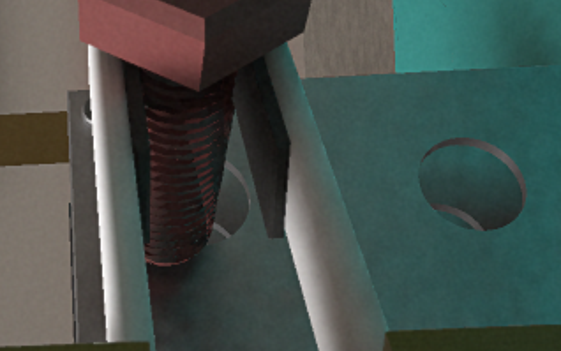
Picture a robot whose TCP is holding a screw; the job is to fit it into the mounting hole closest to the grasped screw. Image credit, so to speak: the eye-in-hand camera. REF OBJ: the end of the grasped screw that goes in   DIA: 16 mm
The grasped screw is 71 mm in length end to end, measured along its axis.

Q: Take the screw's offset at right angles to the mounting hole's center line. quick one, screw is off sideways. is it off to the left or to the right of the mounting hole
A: to the left

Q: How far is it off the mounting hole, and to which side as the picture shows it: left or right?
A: 5.3 mm to the left

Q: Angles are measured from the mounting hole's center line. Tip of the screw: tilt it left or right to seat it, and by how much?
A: Right by 2°

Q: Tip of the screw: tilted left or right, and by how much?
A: Left by 2°

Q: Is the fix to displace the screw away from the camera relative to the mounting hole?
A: Yes

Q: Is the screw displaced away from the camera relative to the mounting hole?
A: No
